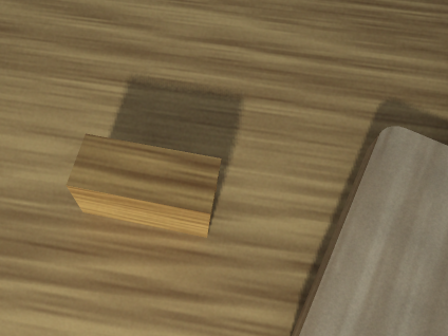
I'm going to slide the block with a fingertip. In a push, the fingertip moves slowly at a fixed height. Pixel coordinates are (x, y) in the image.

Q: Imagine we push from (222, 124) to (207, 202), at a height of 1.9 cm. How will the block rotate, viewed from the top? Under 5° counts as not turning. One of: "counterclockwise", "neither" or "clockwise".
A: clockwise
